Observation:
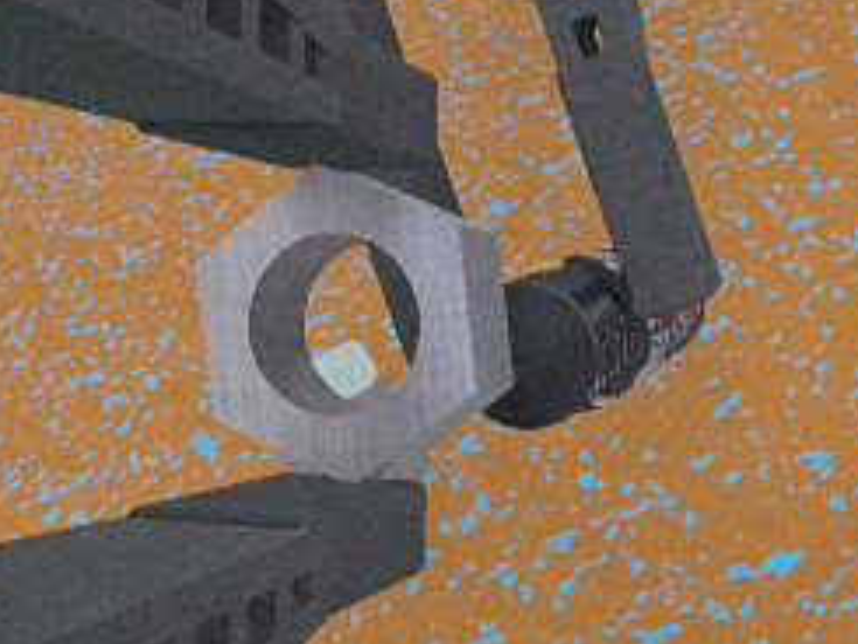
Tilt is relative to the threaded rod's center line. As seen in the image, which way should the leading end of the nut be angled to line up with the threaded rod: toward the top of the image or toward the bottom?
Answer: top
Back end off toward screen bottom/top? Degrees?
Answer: Toward screen top, 5°
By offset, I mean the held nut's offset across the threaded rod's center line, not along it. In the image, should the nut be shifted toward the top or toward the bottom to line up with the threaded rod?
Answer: Toward the bottom
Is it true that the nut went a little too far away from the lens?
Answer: Yes
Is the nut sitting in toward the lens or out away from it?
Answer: out
